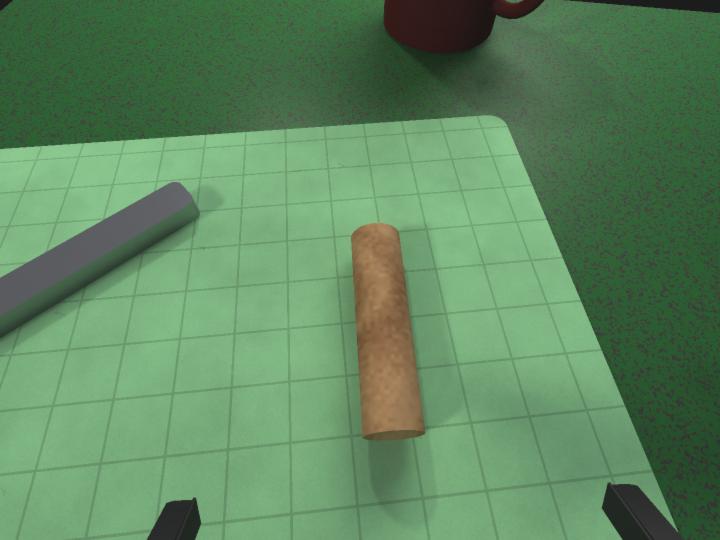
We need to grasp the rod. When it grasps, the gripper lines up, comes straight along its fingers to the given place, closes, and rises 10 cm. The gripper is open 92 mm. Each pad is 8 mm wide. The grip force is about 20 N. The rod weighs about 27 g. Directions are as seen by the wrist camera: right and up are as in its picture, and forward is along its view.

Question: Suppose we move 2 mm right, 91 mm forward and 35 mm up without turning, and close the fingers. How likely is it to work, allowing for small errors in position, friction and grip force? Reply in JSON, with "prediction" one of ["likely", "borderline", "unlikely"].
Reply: {"prediction": "likely"}
